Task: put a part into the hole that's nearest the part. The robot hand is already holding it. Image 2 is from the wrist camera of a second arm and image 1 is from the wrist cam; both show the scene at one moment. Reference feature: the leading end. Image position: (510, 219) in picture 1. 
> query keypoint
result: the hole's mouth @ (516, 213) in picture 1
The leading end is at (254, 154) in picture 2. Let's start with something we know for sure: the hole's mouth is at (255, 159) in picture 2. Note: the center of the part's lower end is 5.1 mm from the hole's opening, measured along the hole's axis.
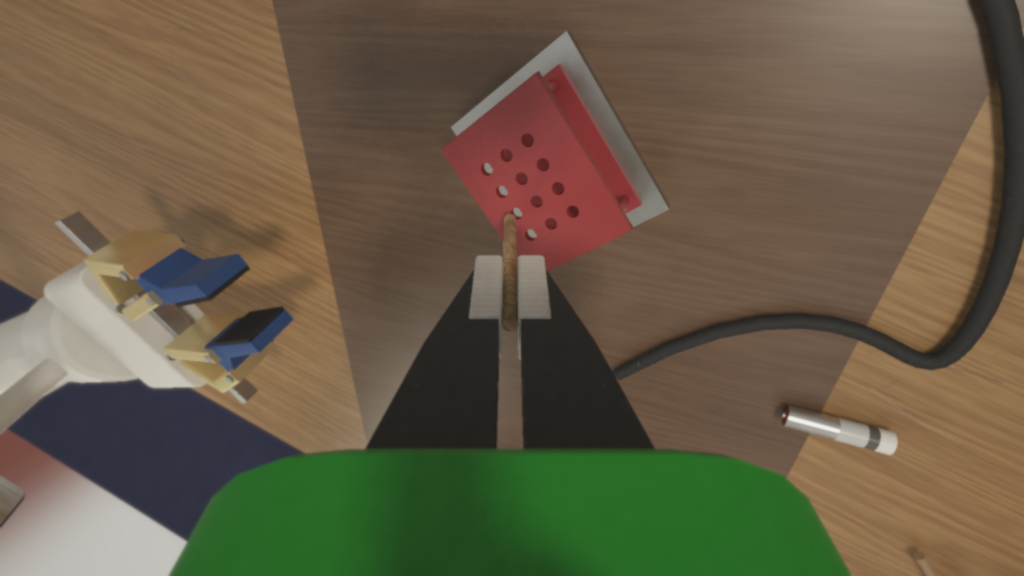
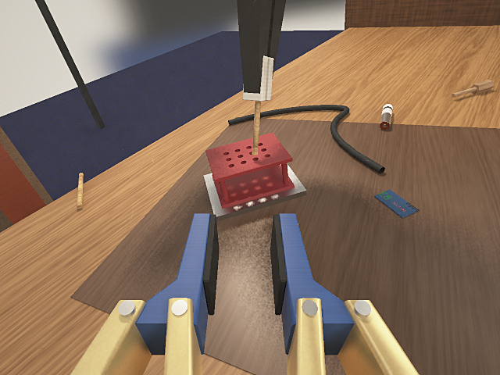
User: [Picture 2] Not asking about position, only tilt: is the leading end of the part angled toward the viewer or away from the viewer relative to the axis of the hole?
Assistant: toward

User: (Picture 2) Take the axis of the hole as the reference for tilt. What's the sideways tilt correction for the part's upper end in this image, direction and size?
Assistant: Left, 12°

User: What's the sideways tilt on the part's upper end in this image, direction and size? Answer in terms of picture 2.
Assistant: Right, 12°
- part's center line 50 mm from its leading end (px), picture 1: (510, 291)
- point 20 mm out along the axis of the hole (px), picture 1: (497, 233)
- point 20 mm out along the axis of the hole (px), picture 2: (252, 137)
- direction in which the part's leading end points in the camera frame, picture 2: [-0.05, 0.94, 0.33]
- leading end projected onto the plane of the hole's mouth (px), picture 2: (255, 159)
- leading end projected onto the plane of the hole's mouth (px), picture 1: (514, 214)
